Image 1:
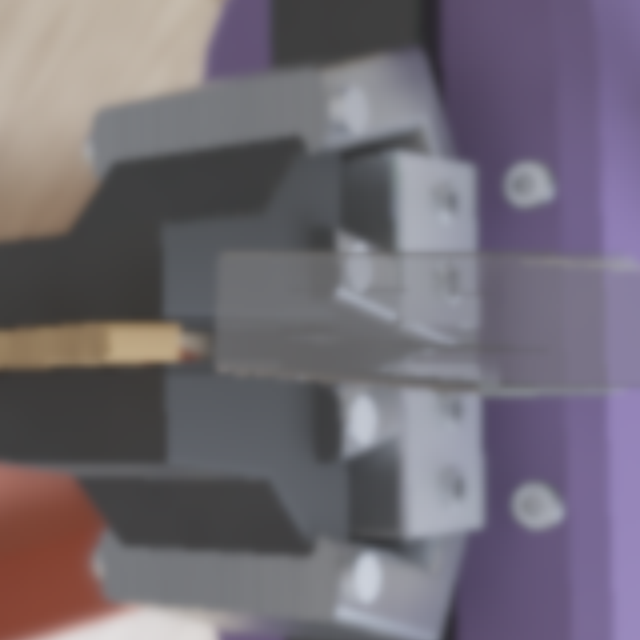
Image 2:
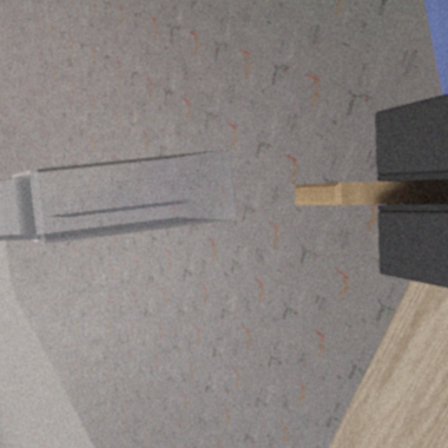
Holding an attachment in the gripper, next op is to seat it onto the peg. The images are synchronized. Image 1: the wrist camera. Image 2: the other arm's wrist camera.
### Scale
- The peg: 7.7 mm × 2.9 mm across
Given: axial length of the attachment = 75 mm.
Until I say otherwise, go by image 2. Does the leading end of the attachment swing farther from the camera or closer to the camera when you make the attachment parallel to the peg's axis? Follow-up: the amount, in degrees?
farther, 0.1°

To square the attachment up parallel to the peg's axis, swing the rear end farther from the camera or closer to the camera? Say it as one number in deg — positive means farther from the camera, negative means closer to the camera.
-0.1

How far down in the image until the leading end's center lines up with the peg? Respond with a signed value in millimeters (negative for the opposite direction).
+1

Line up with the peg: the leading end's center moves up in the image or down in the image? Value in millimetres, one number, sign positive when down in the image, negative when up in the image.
+1

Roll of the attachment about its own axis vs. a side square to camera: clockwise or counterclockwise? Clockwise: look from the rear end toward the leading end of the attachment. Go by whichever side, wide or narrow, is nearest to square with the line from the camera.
clockwise

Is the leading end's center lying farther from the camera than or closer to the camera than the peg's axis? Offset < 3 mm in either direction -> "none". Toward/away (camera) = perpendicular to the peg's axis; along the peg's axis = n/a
none

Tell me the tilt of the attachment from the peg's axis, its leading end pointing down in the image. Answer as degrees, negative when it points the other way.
-5.1

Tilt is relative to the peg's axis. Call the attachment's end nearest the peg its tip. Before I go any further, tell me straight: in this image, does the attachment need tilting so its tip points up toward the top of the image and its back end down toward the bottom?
No
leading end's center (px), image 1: (284, 312)
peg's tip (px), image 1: (144, 341)
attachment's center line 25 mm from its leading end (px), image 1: (576, 324)
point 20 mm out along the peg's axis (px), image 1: (320, 329)
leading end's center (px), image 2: (201, 186)
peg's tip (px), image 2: (314, 194)
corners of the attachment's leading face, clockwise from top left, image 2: (171, 158), (230, 148), (238, 220), (178, 217)
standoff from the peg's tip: 17 mm
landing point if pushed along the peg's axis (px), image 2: (313, 184)
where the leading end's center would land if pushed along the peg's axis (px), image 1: (143, 323)
